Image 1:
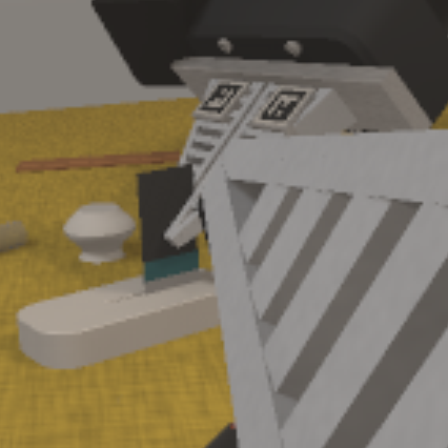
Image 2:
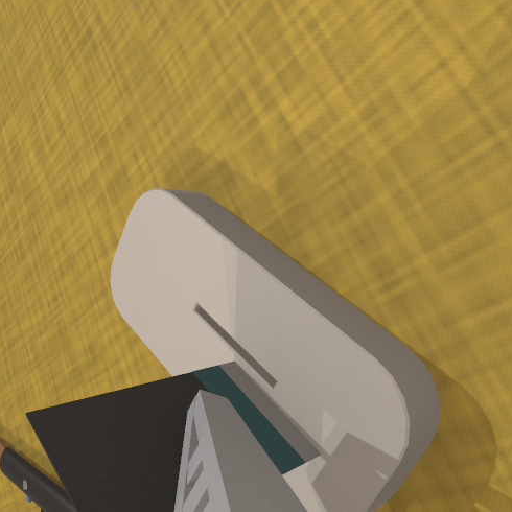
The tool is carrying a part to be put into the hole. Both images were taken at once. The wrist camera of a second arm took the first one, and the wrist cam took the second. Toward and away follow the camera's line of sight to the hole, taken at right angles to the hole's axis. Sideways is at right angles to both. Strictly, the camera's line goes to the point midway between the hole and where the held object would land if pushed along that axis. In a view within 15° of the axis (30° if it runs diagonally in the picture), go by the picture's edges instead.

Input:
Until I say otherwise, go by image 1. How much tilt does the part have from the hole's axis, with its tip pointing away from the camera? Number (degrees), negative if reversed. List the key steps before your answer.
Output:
If it were straight, the part would be seen about 71° from end-on
It's seen about 71° from end-on
Its back end leans 71 - 71 = 0°
=> 0

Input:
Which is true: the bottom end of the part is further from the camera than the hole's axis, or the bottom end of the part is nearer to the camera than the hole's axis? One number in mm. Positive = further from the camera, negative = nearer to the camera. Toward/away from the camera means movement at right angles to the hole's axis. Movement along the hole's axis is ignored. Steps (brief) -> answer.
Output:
Image 1: tip at [172, 287], hole at [135, 294]
Image 2: tip at [274, 405], hole at [231, 343]
Let g be the gap along the axis, d the offset away from image 1's camera, and s the offset to the right in image 1
s ≈ 11.7 mm
In image 1 it looks 1.5 mm out along the axis: 0.94 g + 0.33 d - 0.01 s = 1.5
In image 2 it looks -4.5 mm out along the axis: 0.68 g - 0.72 d - 0.13 s = -4.5
Solving: g = 0.2 mm, d = 4.3 mm
=> 4.3

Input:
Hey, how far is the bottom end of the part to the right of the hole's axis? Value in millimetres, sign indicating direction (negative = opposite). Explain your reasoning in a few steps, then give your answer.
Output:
Tip at [172, 287], hole at [135, 294]
Gap along the axis ≈ 0.1 mm
Pushed straight in, it lands at [172, 287]
Its miss has a component of 37.9 px to the right
Scale that way ≈ 3.25 px/mm
Offset = 37.9 / 3.25 = 11.7 mm
=> 11.7
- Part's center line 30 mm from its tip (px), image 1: [166, 193]
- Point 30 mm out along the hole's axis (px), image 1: [128, 199]
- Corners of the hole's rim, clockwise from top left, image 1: [104, 302], [162, 286], [165, 287], [107, 303]
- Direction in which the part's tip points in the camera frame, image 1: [0.08, 0.98, 0.19]
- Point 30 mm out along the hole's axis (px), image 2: [79, 375]
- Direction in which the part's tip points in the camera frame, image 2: [0.71, 0.01, 0.70]
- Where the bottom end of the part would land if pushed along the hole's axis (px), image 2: [274, 404]

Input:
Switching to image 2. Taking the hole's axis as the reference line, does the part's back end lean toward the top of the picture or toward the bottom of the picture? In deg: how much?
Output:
0 deg
